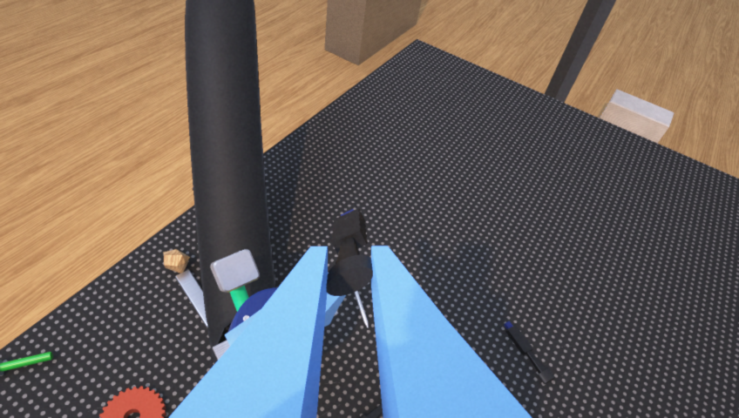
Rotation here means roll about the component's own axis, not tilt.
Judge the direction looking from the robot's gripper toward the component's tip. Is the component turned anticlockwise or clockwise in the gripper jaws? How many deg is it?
25 degrees anticlockwise

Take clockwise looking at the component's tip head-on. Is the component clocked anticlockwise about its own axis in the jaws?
No

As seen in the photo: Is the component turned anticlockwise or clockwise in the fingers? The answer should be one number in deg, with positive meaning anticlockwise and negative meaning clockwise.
+25

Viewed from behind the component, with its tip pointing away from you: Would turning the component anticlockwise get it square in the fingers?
No
